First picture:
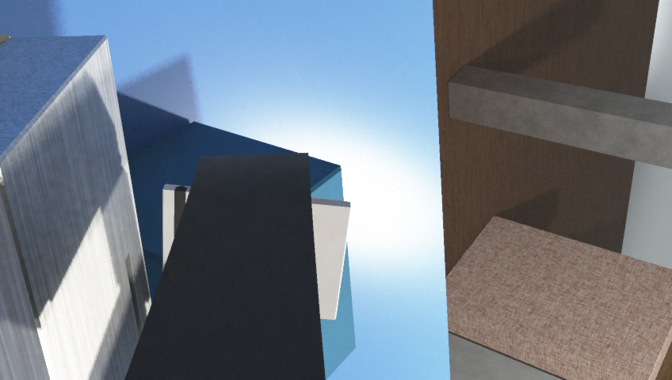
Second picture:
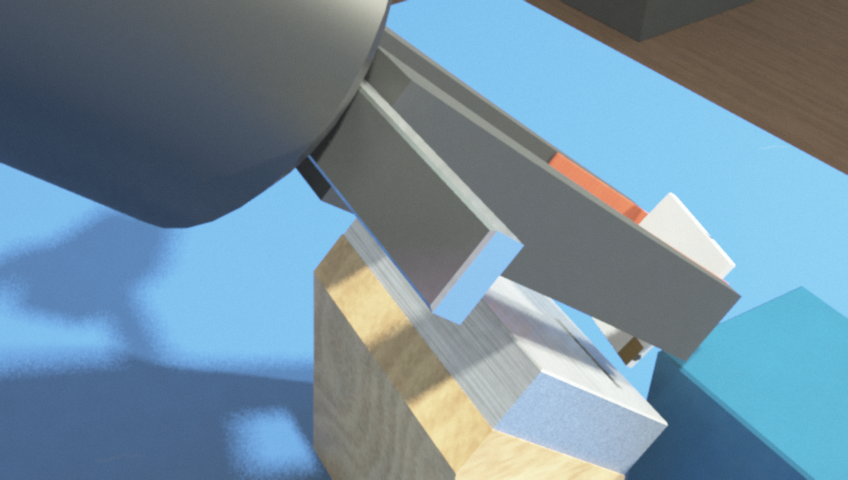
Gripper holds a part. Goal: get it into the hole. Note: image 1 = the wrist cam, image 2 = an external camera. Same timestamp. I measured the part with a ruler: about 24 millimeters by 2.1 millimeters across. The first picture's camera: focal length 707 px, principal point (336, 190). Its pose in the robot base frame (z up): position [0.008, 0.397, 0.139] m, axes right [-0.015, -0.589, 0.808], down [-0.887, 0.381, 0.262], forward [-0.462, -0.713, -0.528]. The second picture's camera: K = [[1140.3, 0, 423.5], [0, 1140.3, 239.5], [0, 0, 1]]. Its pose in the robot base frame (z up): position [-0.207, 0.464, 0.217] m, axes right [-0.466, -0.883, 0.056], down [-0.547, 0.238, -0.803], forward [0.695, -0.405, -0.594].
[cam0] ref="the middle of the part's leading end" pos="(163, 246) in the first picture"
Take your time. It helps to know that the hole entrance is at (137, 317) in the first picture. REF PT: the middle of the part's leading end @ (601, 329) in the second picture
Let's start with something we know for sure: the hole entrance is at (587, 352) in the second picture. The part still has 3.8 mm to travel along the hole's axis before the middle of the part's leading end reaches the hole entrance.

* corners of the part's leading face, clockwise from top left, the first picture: (164, 183), (164, 298), (162, 305), (162, 189)
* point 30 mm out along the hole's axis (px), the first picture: (314, 309)
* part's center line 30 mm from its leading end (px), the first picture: (332, 261)
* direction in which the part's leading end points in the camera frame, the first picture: [-0.99, -0.10, -0.06]
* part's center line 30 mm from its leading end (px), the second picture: (695, 234)
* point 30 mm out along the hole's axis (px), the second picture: (677, 244)
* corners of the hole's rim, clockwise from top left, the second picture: (552, 316), (559, 319), (623, 389), (617, 387)
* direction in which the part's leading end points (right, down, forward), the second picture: [-0.63, 0.71, 0.32]
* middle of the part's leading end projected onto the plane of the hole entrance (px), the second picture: (590, 341)
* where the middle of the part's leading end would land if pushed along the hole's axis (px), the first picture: (141, 247)
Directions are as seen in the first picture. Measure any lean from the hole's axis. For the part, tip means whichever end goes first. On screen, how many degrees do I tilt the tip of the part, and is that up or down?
8°, down
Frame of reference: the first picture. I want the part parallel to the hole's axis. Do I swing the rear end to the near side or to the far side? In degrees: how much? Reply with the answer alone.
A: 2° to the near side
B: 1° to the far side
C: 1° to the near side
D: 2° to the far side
A
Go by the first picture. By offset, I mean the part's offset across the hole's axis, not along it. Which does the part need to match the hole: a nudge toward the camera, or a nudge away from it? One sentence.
It needs a nudge toward the camera.
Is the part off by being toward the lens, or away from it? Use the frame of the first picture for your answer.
Away from the lens, 4 mm.
